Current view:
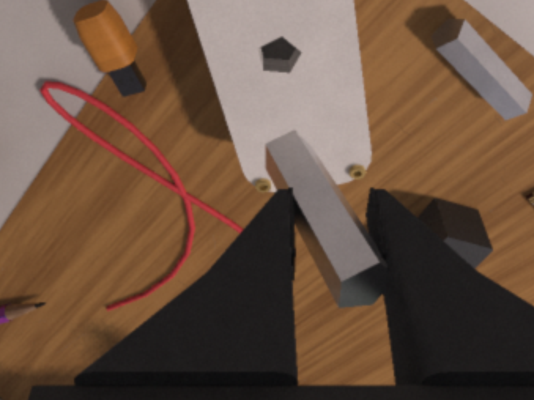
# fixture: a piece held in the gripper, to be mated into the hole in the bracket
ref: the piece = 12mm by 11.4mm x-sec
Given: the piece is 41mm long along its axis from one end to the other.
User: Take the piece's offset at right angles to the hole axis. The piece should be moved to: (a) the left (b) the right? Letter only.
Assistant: a

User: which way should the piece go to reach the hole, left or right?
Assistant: left

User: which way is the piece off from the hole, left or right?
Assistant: right

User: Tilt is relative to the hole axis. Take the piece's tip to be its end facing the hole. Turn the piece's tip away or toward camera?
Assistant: toward

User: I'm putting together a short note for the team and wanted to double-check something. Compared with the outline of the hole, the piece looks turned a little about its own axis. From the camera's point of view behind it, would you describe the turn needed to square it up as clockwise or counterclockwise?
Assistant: Counterclockwise

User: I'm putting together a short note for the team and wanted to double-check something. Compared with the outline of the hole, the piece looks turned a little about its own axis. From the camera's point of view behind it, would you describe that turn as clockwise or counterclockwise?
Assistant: Clockwise

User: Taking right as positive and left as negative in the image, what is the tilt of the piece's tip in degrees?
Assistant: -19°
